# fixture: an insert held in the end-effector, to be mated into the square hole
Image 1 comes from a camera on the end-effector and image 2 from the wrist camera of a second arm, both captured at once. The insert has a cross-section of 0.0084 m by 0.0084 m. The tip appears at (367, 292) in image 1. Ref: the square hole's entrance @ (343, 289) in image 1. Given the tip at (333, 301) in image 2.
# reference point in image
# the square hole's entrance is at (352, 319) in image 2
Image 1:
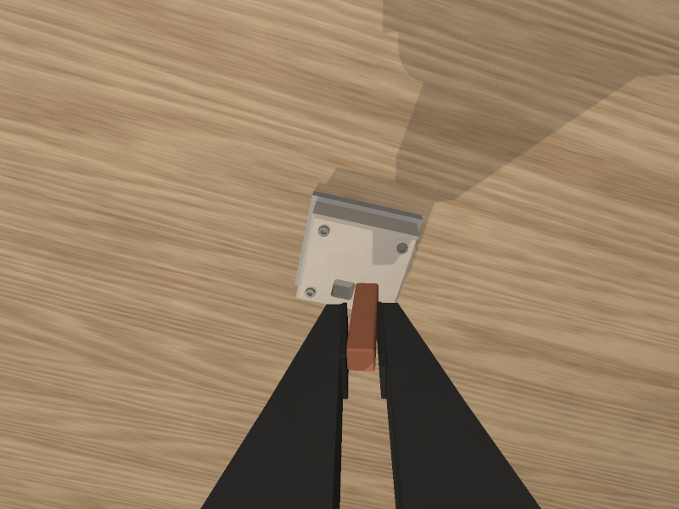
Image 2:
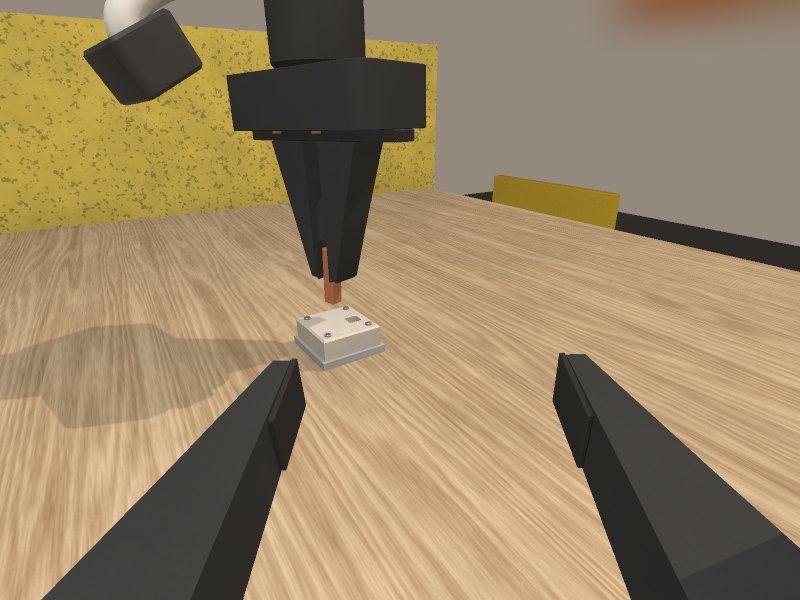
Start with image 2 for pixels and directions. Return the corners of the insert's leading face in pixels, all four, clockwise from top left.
(325, 301), (333, 298), (341, 301), (332, 304)

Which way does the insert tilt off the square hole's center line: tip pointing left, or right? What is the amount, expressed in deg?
Left, 1°

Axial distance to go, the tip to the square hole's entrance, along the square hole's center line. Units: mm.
12.3 mm

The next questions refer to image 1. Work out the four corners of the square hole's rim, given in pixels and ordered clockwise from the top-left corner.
(334, 278), (355, 283), (351, 300), (330, 296)

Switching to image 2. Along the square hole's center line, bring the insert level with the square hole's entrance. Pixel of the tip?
(334, 318)

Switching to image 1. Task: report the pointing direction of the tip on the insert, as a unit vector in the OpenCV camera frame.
[0.11, -0.46, 0.88]

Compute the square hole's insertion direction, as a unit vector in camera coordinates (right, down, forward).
[0.06, -0.48, 0.87]

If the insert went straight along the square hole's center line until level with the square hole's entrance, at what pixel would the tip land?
(367, 274)

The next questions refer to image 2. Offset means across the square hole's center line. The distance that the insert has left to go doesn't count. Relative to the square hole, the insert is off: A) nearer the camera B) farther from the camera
B

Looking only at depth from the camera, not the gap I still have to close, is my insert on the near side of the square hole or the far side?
It's on the far side.

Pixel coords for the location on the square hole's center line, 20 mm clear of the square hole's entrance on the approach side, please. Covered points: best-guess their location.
(351, 290)

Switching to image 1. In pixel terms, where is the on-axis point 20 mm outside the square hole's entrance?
(340, 320)

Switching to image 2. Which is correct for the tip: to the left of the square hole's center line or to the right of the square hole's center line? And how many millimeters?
Left, 12.0 mm

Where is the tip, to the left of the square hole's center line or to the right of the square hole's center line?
Left

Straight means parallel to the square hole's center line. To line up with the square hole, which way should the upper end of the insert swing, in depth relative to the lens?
Away from the lens

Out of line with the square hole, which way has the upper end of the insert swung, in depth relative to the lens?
Toward the lens

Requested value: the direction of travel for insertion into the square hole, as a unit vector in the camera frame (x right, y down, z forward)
[0.01, 0.92, 0.38]

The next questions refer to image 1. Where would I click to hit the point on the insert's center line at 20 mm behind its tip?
(363, 325)

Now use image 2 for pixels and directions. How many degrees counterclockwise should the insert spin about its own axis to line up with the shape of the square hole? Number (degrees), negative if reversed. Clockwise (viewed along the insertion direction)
-15

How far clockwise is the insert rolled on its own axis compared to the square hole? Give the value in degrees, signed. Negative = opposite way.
-15

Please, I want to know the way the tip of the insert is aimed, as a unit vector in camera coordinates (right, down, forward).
[-0.02, 0.90, 0.43]

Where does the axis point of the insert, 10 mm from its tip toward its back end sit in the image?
(332, 287)

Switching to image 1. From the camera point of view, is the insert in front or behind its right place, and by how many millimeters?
In front, 7.8 mm

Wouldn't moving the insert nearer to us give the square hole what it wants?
No
